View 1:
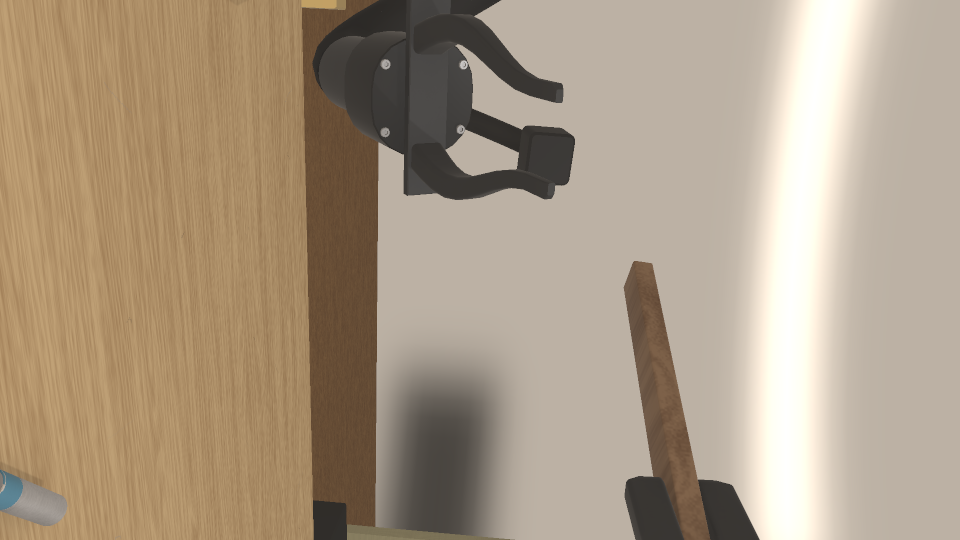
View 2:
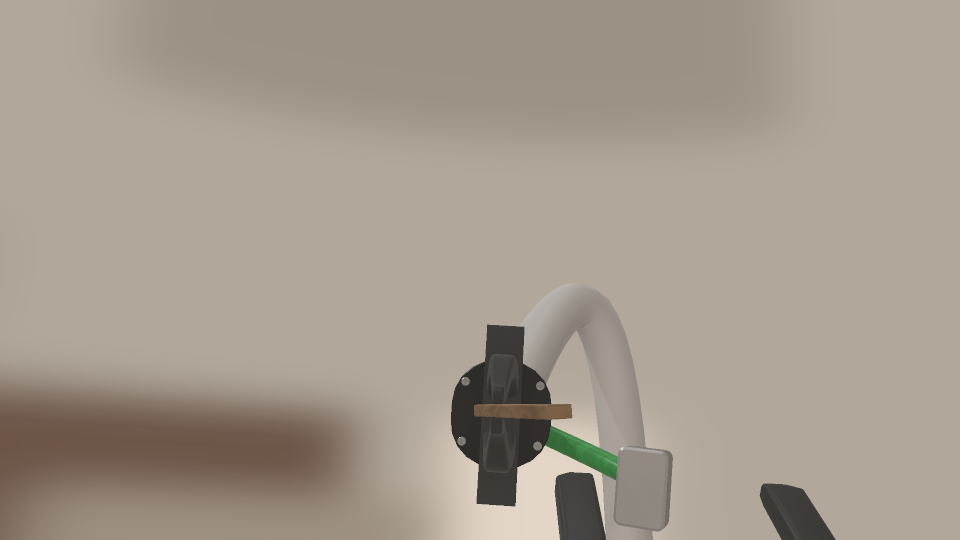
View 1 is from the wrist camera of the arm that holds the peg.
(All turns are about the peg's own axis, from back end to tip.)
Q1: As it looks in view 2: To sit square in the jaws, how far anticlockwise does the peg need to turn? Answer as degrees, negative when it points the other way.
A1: -7
